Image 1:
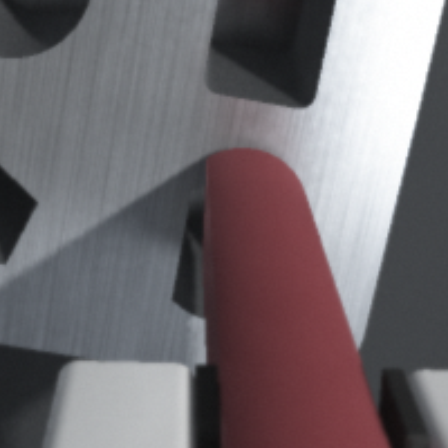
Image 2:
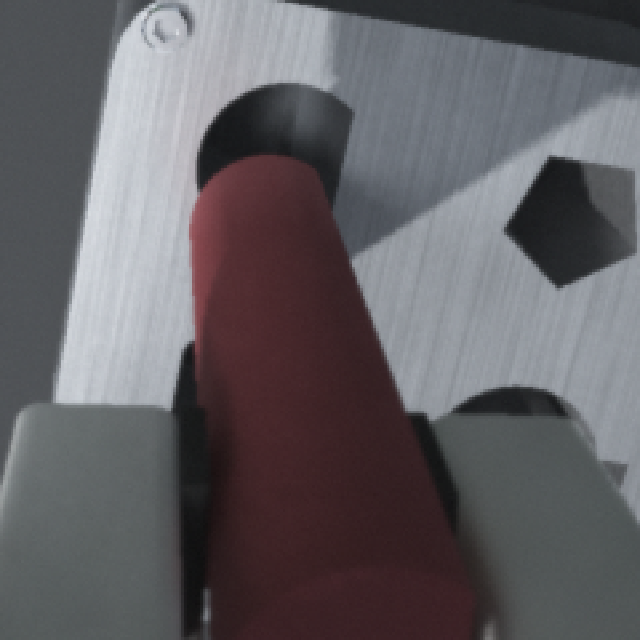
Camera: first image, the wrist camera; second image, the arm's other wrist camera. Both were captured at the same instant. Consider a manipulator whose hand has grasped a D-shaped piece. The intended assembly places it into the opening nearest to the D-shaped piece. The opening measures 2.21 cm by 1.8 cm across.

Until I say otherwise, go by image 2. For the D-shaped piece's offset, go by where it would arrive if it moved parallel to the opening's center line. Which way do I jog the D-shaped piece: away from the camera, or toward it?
toward
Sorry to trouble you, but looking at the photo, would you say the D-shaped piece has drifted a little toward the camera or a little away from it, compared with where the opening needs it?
away
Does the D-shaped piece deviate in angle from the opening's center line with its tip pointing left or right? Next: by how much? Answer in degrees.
Right, 0.9 degrees
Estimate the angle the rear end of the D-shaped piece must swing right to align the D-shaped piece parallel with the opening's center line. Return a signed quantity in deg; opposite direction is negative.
0.9
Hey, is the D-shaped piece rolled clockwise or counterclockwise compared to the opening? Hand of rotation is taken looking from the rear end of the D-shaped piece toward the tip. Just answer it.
Counterclockwise
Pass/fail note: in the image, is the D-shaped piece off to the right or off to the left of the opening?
Off to the left
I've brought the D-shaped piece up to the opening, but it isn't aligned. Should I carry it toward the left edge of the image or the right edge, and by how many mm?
The right edge, 4.2 mm
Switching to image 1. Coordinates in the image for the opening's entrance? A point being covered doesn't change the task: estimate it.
[226, 254]
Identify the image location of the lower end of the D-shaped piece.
[242, 211]
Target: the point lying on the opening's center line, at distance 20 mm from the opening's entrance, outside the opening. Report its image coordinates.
[228, 302]
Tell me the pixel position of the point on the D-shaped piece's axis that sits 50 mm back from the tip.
[262, 347]
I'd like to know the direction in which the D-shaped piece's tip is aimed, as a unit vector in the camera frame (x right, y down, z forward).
[-0.05, -0.29, 0.95]
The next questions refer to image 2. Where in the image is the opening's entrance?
[285, 170]
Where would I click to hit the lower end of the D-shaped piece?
[267, 230]
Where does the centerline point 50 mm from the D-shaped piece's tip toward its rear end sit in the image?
[303, 394]
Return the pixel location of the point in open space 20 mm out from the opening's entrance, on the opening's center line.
[302, 218]
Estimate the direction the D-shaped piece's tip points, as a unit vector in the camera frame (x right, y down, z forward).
[-0.05, -0.29, 0.95]
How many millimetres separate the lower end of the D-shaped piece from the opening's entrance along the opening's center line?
1.9 mm
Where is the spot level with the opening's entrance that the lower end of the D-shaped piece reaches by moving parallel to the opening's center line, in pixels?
[266, 226]
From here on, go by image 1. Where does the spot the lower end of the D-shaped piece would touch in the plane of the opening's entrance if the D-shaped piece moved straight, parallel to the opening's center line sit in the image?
[241, 208]
